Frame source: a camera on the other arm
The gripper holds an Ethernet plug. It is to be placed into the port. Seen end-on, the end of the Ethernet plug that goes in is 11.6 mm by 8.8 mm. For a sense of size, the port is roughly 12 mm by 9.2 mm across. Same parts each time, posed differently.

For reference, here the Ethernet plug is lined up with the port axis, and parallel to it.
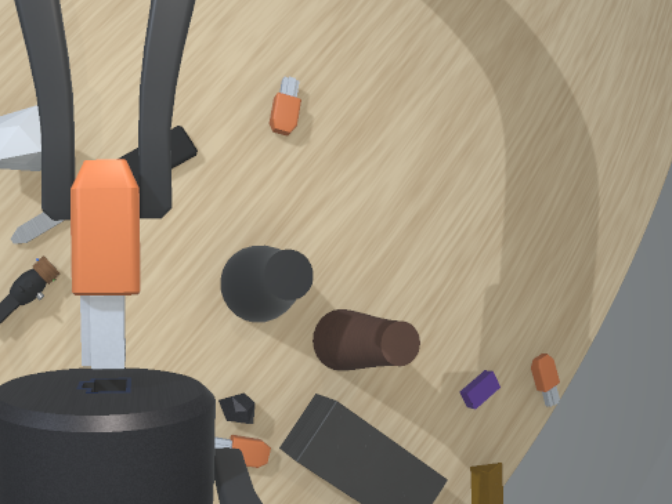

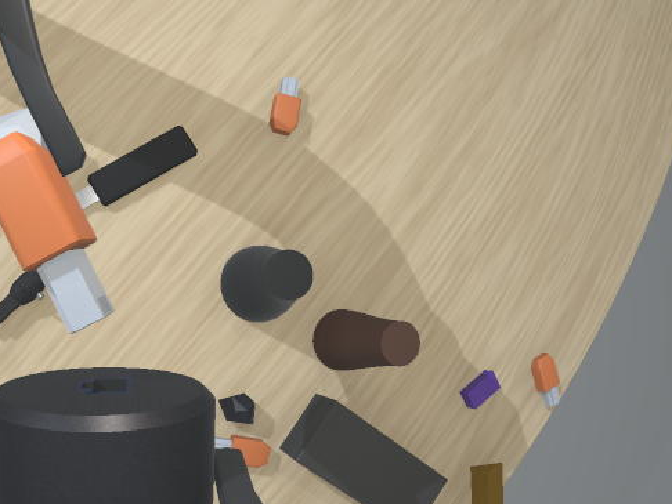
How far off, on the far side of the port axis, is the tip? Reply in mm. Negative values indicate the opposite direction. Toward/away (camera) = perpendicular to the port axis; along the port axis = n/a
-0.7
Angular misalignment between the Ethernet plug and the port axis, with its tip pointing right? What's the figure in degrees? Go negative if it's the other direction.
26
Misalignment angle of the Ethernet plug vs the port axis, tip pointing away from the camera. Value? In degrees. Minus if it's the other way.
-4
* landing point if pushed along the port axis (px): (97, 386)

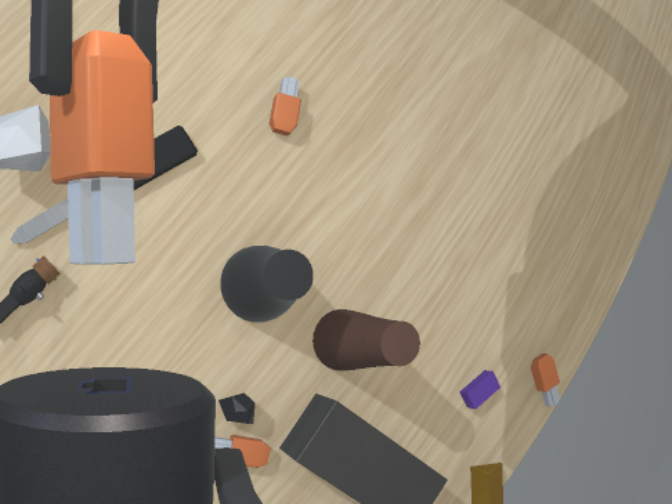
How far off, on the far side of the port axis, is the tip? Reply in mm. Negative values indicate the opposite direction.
-13.5
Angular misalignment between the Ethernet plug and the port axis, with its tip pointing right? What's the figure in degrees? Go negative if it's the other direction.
1
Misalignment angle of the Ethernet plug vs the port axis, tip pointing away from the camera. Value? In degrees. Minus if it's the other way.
2
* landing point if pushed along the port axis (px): (105, 401)

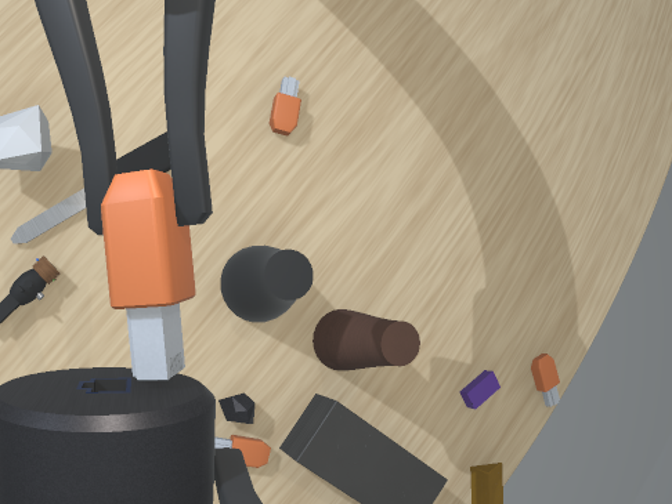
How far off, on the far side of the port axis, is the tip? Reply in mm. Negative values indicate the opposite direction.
-0.5
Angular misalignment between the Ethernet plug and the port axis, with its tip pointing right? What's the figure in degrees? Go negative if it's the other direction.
5
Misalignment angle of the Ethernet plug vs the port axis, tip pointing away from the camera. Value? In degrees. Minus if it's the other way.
0
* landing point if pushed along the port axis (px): (161, 385)

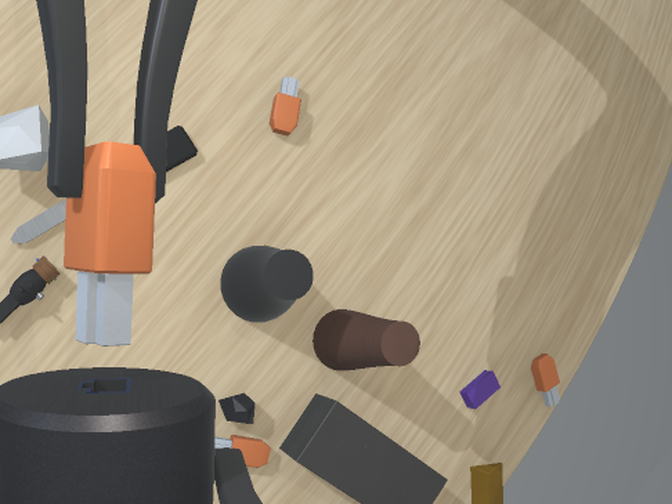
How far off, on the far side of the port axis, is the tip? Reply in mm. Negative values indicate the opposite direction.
4.1
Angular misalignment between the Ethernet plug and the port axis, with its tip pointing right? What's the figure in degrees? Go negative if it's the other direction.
-3
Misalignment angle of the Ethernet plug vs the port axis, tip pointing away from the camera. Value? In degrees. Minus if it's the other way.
1
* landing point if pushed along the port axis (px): (104, 381)

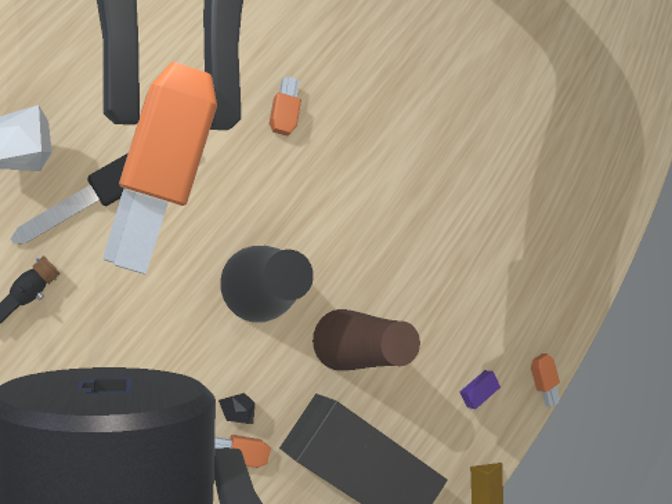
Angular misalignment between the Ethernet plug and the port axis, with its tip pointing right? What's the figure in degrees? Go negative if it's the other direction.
-18
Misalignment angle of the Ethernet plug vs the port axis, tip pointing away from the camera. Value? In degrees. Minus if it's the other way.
7
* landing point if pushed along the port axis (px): (130, 385)

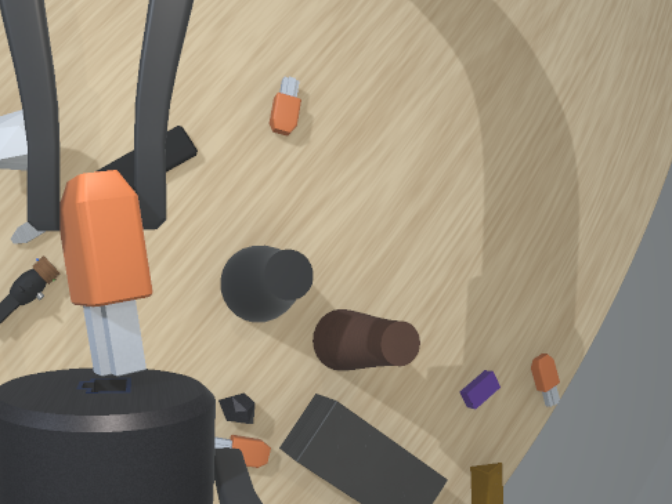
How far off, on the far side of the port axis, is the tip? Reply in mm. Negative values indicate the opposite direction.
3.0
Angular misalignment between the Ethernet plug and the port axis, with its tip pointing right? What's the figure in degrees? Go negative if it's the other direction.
8
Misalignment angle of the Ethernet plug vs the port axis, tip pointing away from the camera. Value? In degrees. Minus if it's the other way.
0
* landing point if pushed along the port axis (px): (122, 382)

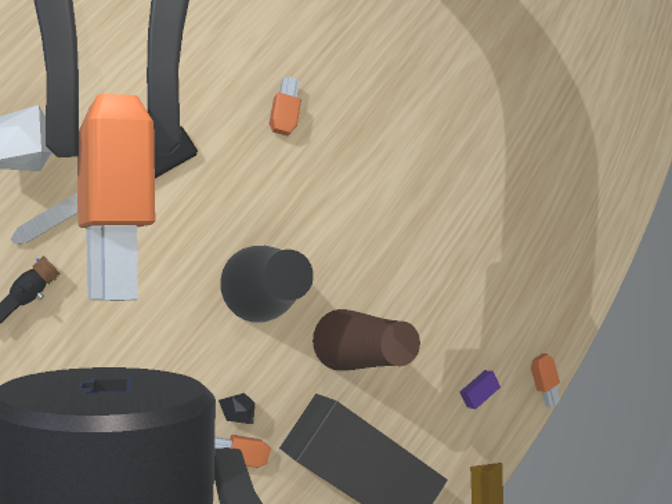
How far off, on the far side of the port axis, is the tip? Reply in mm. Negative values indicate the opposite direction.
1.0
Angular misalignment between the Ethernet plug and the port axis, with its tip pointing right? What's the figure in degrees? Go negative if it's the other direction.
0
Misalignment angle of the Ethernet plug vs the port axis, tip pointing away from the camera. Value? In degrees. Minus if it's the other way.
0
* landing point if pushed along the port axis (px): (117, 384)
